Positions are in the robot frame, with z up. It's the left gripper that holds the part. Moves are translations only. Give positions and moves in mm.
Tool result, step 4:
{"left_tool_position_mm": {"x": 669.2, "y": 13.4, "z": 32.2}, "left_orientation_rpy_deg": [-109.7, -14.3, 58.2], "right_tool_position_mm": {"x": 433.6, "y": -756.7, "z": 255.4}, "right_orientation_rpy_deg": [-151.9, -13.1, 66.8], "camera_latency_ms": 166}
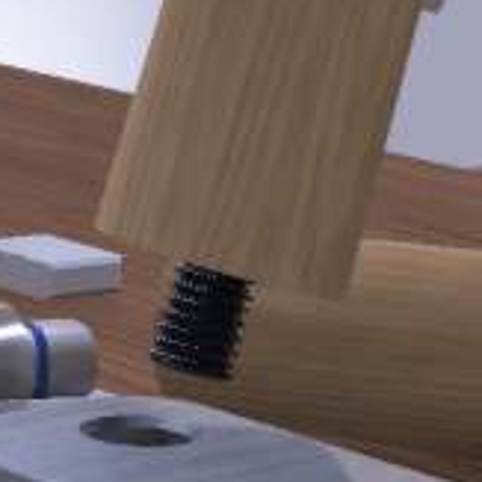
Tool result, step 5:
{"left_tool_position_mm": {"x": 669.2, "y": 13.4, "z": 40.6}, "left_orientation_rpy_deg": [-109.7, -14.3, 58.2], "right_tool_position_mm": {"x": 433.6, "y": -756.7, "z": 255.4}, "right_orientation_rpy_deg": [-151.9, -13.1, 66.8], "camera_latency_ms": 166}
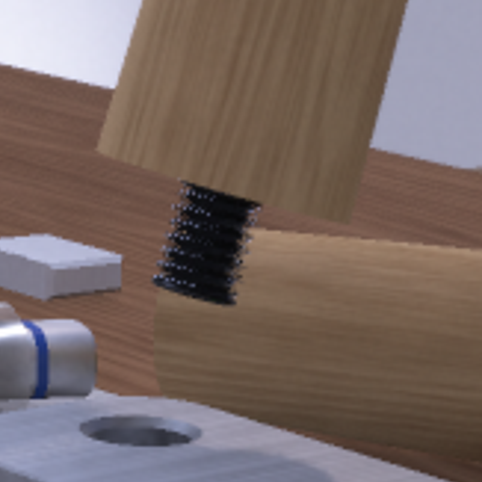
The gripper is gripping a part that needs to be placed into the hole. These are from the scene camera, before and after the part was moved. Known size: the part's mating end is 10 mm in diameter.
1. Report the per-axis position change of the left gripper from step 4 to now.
{"x": 0.0, "y": 0.0, "z": 8.4}
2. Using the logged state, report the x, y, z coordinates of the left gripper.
{"x": 669.2, "y": 13.4, "z": 40.6}
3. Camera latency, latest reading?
166 ms
